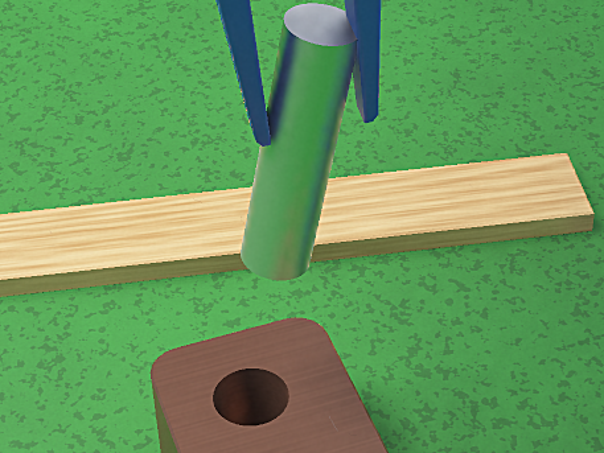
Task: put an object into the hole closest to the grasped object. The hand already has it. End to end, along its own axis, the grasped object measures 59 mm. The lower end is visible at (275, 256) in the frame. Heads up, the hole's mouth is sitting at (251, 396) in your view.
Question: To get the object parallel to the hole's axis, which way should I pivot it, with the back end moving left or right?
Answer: Left

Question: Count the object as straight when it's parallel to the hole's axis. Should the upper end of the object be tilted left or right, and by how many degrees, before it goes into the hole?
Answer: Left, 11 degrees

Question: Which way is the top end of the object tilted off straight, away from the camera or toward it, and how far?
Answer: Away from the camera, 2 degrees

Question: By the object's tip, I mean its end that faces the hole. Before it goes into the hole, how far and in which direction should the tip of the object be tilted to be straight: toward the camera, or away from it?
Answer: 2° away from the camera

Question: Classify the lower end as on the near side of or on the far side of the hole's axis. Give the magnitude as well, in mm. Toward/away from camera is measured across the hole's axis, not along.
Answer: 1.5 mm to the far side

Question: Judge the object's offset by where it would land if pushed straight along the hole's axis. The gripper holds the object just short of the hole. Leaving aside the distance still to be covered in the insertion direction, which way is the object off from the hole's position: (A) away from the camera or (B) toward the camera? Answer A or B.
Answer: A
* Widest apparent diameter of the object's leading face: 70 px
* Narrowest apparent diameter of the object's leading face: 45 px
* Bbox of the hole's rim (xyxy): [213, 368, 289, 426]
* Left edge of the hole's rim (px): (212, 398)
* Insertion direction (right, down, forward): [0.05, 0.78, 0.63]
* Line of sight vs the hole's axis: 42 deg
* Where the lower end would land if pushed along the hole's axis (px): (281, 389)
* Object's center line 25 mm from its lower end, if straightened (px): (270, 167)
